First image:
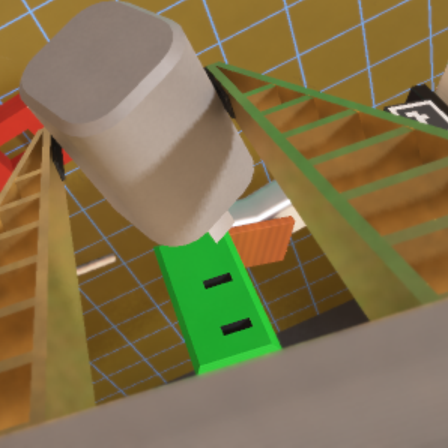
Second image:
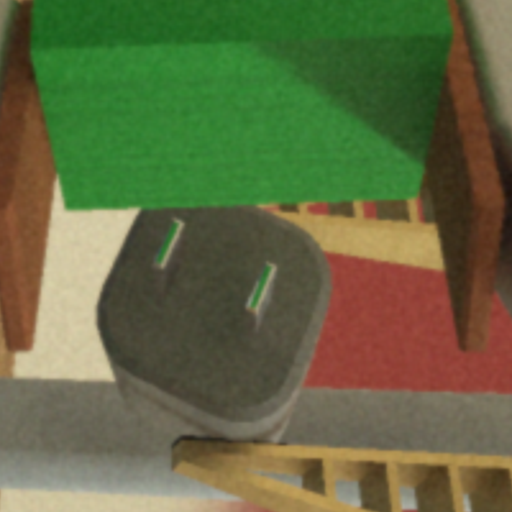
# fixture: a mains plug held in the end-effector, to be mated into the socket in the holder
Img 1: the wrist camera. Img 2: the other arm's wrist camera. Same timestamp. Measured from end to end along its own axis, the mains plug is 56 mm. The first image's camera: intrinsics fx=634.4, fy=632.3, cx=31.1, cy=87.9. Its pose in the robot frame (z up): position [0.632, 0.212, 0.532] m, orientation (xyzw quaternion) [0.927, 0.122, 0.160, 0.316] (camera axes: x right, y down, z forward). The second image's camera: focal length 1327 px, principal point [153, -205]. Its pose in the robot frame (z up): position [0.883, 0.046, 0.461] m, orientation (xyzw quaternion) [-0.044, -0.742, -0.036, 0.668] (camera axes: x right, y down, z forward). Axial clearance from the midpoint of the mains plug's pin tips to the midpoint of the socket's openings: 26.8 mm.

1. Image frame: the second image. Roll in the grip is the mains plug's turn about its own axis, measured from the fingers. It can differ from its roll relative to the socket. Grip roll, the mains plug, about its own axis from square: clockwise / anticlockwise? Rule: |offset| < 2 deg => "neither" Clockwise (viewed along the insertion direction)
anticlockwise
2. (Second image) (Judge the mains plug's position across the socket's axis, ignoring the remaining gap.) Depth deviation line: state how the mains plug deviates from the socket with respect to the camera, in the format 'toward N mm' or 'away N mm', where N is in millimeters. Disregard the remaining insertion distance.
toward 2.5 mm
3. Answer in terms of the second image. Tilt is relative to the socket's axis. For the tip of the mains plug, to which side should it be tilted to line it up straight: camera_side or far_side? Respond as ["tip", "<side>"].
["tip", "far_side"]
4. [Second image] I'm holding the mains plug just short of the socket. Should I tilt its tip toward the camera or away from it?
Away from the camera.
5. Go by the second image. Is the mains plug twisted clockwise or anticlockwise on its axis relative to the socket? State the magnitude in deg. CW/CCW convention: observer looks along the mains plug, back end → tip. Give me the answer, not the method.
anticlockwise, 27 deg
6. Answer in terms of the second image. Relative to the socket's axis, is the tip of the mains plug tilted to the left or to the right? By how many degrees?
right, 1 deg
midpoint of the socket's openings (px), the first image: [226, 303]
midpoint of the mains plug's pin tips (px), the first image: [203, 217]
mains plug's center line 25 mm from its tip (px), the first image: [161, 156]
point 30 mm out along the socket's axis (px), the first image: [203, 238]
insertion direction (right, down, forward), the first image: [0.36, 0.68, 0.63]
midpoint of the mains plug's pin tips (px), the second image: [214, 264]
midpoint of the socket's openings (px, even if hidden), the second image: [275, 144]
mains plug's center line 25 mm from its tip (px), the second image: [214, 309]
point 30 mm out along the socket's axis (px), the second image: [270, 257]
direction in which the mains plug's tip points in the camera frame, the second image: [-0.04, -0.55, -0.84]
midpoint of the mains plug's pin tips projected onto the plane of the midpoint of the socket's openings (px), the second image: [210, 163]
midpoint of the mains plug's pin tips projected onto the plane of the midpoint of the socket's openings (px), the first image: [223, 275]
